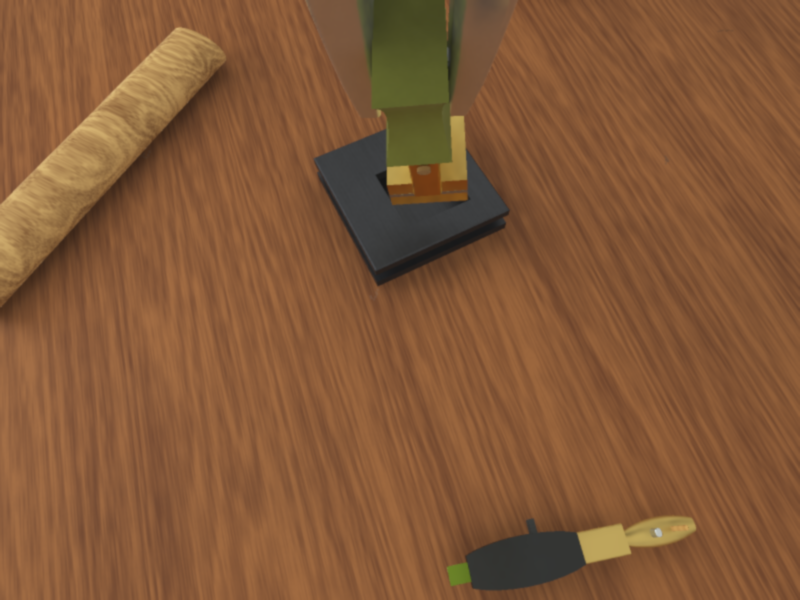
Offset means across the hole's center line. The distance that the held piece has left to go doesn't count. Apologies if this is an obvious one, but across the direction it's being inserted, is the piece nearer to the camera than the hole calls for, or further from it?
nearer
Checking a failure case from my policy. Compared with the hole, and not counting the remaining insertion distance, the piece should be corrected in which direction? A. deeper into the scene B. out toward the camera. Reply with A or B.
A
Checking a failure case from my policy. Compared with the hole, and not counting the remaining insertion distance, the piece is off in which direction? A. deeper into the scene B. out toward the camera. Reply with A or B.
B
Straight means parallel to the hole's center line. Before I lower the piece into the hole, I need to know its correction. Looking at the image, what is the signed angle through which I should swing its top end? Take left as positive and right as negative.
-5°
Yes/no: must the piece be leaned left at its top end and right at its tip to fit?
no
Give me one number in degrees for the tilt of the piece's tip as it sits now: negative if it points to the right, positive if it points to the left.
-5°
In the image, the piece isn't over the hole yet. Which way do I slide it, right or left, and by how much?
Left, 2 mm
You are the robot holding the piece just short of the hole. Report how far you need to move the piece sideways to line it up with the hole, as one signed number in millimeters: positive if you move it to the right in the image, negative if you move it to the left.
-2 mm
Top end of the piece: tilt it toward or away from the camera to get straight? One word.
away
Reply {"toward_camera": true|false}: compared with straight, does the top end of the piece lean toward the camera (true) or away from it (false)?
{"toward_camera": true}
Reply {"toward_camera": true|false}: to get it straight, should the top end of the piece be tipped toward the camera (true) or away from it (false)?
{"toward_camera": false}
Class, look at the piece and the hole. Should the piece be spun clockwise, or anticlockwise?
anticlockwise
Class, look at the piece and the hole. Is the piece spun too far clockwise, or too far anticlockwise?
clockwise
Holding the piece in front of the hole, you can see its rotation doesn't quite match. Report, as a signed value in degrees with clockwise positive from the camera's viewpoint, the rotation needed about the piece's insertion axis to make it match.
-27 degrees
